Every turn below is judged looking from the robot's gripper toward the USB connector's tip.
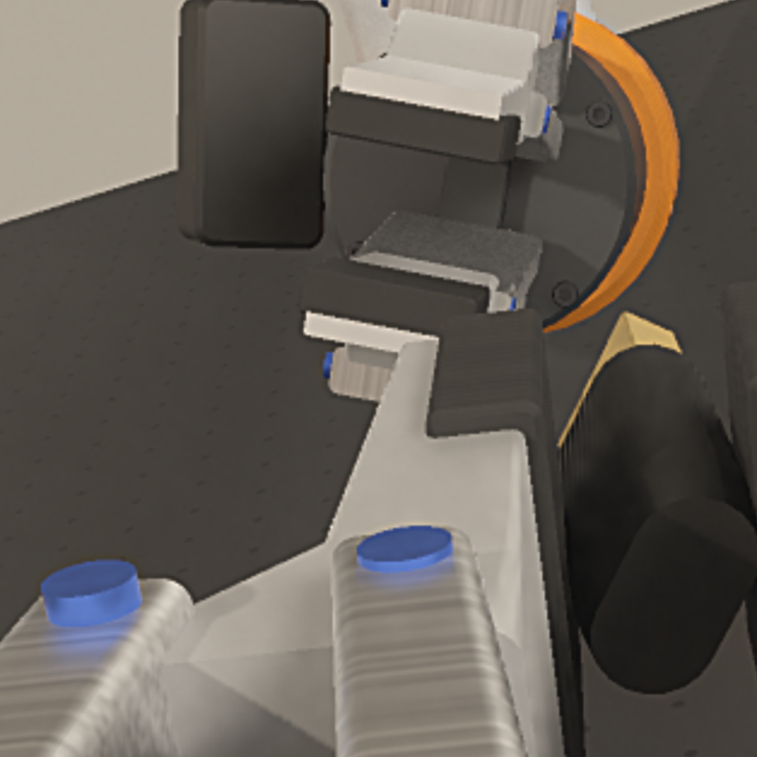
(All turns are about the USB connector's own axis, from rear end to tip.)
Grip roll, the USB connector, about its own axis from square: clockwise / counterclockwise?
clockwise
